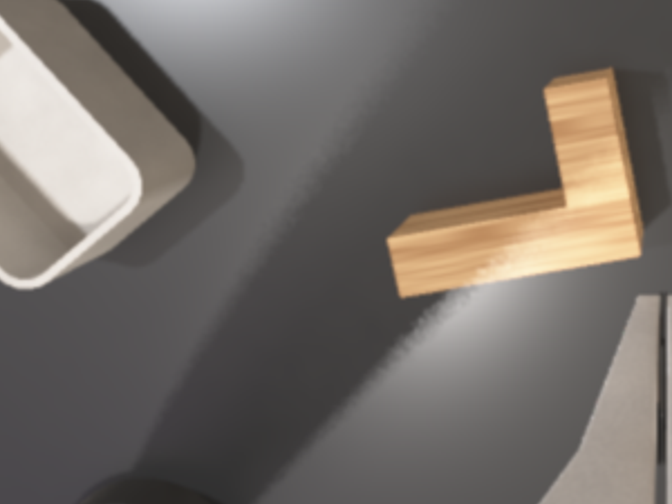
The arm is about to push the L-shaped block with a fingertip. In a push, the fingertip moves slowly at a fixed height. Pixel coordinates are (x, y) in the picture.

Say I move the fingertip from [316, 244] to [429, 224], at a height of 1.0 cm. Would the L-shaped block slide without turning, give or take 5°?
Yes.
